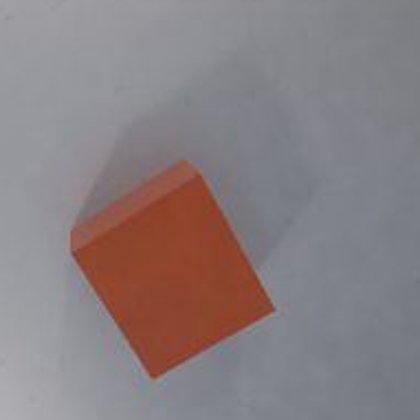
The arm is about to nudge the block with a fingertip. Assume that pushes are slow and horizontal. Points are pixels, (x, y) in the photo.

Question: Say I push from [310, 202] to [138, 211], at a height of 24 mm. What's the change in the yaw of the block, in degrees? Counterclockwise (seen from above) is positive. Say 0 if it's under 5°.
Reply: 46
